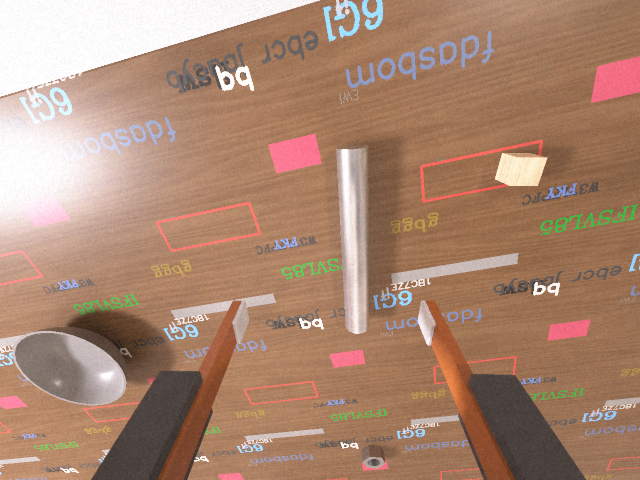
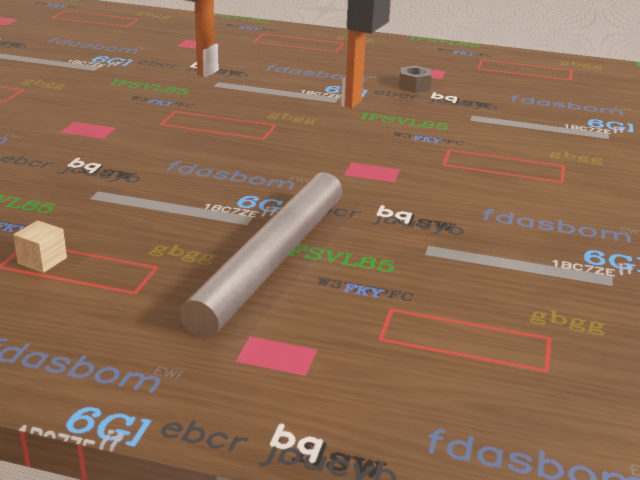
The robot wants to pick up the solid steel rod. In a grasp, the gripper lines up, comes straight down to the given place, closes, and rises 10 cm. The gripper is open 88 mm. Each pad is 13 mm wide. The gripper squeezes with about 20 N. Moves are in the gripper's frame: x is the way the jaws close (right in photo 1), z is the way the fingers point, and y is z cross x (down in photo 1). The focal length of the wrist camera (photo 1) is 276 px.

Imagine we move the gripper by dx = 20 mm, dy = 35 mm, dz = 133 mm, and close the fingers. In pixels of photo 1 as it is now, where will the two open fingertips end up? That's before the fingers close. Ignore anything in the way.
(307, 248) and (396, 248)

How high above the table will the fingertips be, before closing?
11 mm

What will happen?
It's held firmly, and lifts cleanly.
